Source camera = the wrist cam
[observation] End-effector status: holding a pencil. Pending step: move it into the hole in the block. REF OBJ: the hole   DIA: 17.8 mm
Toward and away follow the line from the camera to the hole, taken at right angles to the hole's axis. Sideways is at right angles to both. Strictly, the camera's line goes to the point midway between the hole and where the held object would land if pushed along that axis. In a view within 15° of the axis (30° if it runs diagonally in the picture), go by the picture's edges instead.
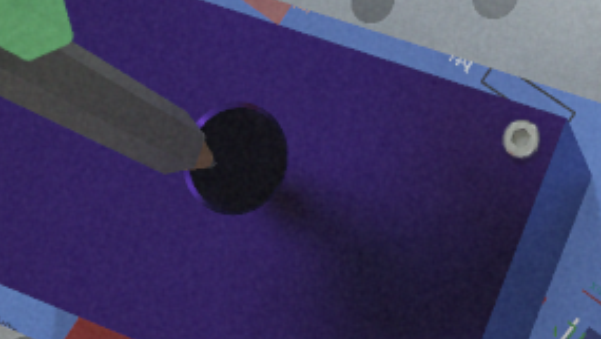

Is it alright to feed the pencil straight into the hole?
Yes. It's lined up and straight, so slide it straight in.
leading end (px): [213, 163]
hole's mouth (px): [234, 158]
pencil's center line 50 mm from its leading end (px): [41, 69]
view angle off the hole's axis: 25.9°
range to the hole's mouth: 20.2 cm
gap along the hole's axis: 9.6 mm
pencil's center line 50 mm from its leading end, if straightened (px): [42, 73]
